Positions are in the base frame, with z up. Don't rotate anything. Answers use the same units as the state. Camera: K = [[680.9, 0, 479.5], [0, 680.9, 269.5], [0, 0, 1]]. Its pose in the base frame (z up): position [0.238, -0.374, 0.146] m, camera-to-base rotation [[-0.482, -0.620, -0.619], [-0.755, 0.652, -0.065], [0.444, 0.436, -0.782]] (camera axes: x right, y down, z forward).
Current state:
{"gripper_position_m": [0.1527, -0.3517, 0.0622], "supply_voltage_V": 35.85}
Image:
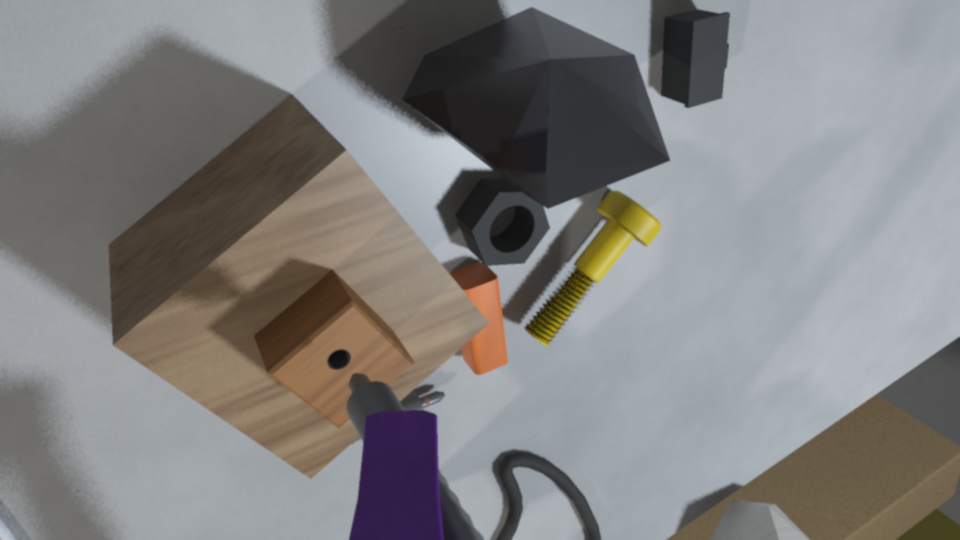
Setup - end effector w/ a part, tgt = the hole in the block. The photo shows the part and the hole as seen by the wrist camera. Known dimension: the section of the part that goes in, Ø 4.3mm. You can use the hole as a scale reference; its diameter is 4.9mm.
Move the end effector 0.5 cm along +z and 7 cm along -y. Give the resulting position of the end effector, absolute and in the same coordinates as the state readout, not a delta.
[0.1527, -0.4217, 0.0672]

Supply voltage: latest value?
35.85 V
